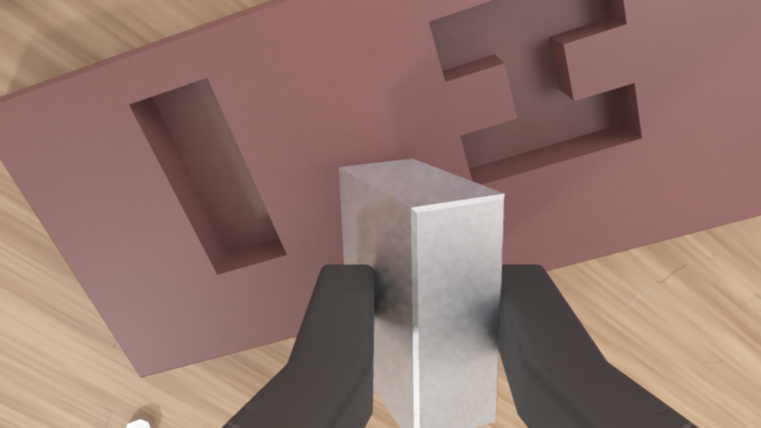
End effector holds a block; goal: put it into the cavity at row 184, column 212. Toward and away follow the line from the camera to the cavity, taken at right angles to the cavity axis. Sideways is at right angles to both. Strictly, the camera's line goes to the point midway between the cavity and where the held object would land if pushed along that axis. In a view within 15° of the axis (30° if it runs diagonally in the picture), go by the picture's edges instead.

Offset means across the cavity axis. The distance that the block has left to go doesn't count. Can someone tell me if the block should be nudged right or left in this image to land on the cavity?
It should be nudged left.
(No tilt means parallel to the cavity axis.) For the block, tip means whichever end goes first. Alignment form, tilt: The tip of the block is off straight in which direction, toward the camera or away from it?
The tip is off straight by 17° away from the camera.
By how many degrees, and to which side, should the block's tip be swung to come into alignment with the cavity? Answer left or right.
19 degrees, right
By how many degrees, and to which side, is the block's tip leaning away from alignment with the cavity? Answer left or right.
19 degrees, left
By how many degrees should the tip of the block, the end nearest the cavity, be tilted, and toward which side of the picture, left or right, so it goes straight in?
19° to the right
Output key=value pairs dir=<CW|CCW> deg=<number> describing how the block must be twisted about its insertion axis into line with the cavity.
dir=CCW deg=18
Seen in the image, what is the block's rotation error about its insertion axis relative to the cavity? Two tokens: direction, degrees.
clockwise 18
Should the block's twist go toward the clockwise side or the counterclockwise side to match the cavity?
counterclockwise
